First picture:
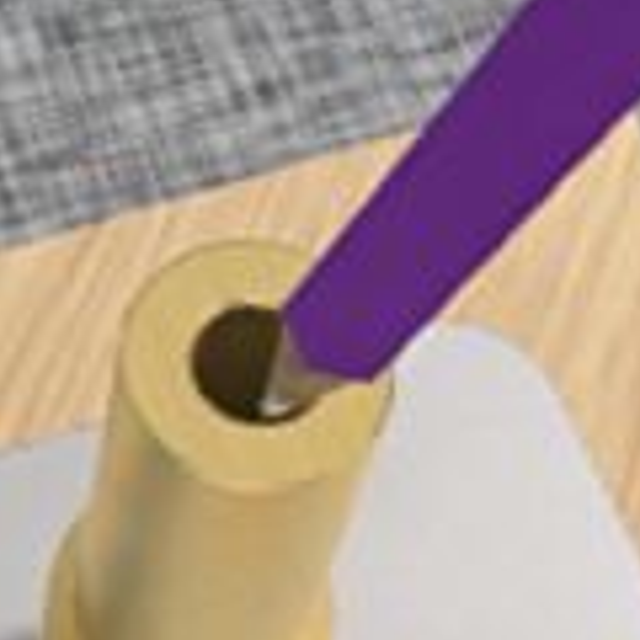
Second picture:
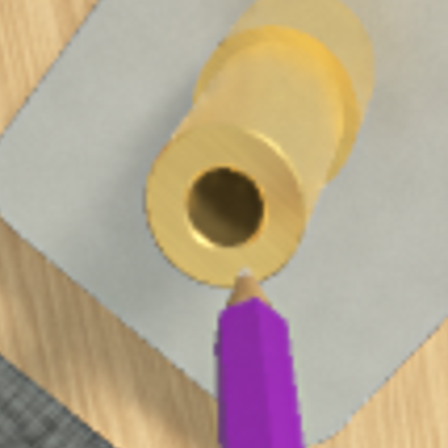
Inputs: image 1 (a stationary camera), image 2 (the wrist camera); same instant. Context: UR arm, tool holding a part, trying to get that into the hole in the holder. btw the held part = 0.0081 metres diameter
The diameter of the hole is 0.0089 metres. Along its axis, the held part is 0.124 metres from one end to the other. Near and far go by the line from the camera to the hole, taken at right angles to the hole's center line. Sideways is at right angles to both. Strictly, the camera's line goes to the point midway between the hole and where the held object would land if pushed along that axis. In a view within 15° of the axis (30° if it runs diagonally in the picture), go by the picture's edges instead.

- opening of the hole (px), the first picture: [257, 361]
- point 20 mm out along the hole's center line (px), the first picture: [295, 221]
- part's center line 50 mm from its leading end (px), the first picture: [519, 124]
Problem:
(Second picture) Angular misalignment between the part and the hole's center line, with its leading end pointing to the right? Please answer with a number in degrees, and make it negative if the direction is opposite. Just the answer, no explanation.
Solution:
-10
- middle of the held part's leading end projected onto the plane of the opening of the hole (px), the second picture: [251, 256]
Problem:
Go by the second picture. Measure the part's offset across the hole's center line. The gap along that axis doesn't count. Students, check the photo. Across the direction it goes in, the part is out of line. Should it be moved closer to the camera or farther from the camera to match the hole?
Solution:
Closer
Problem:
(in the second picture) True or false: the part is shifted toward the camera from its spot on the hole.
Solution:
False
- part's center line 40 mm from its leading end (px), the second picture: [259, 426]
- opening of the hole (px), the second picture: [224, 209]
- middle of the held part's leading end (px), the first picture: [269, 410]
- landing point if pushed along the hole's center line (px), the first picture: [259, 443]
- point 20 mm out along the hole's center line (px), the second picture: [195, 264]
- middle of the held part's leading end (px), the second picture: [244, 270]
